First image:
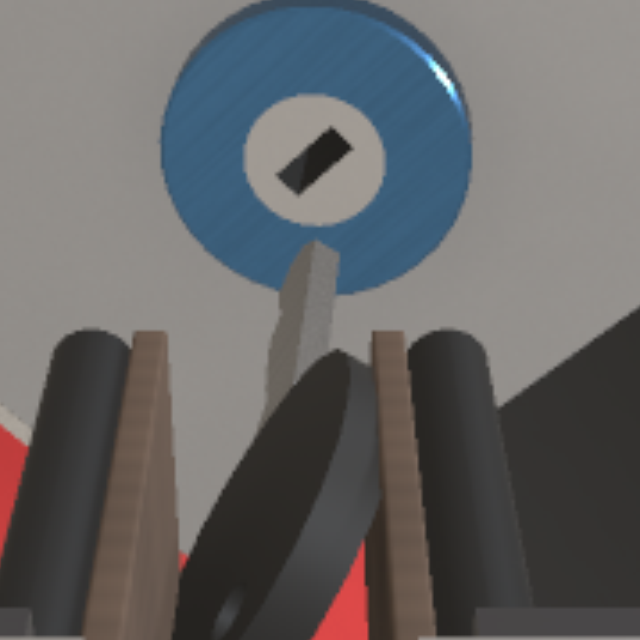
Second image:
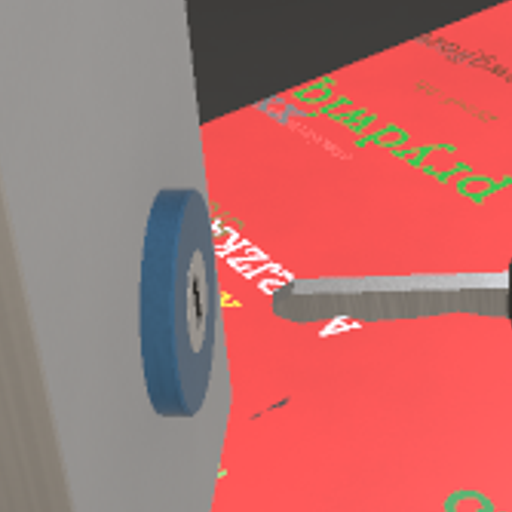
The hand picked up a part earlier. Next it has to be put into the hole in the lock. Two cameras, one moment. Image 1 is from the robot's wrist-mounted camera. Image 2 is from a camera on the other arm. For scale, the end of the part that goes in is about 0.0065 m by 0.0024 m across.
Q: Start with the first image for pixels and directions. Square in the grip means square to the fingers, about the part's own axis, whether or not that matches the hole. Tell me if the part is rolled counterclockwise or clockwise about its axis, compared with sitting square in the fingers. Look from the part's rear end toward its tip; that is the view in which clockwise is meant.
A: clockwise

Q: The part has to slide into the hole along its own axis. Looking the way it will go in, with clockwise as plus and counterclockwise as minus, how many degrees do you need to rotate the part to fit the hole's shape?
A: +15°

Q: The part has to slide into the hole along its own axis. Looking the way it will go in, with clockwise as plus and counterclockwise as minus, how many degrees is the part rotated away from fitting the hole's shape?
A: -15°

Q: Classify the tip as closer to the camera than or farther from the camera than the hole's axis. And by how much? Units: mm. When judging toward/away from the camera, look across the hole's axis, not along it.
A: 5 mm farther

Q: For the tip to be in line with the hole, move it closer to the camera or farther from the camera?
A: closer

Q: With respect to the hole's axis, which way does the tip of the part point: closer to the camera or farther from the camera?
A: farther

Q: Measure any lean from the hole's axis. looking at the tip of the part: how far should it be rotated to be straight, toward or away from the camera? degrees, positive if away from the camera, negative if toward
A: -4°

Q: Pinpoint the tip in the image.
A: (309, 261)

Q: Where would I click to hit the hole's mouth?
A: (314, 161)

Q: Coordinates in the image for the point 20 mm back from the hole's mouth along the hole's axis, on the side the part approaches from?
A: (291, 271)

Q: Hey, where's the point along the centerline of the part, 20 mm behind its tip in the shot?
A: (292, 376)

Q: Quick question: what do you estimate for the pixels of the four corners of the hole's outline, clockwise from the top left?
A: (275, 175), (331, 125), (353, 147), (297, 196)

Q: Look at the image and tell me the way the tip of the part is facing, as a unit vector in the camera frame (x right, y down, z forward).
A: [0.07, -0.51, 0.86]

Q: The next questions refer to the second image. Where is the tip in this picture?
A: (273, 303)

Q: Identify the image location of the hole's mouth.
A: (197, 301)

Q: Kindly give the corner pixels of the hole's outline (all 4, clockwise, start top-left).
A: (195, 271), (201, 316), (198, 330), (192, 285)

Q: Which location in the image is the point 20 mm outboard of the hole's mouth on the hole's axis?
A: (360, 301)

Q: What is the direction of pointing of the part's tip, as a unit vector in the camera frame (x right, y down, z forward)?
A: [-0.99, 0.05, 0.16]

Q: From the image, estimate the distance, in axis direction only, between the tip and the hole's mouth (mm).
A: 9

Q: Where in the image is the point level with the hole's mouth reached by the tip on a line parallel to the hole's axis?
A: (204, 303)

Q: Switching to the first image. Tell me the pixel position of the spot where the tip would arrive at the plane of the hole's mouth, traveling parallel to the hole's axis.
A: (318, 214)

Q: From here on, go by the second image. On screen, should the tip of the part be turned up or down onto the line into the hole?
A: up

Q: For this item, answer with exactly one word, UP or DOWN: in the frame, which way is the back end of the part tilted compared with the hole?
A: UP
